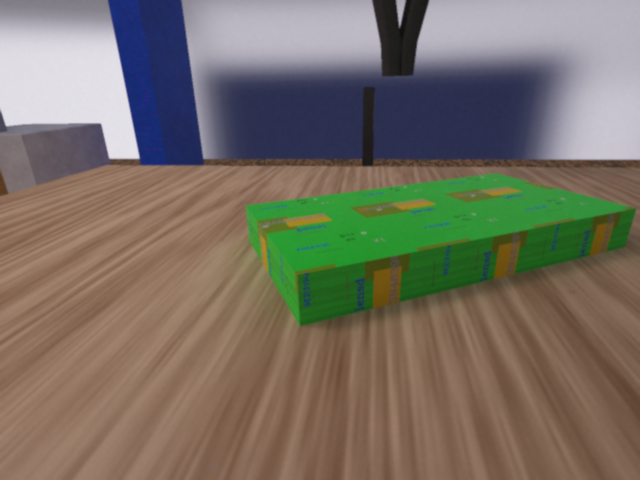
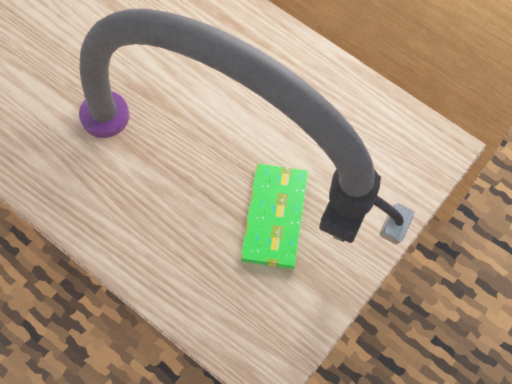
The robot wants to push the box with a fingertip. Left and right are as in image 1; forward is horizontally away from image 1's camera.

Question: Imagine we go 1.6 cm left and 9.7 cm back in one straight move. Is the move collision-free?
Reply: Yes.
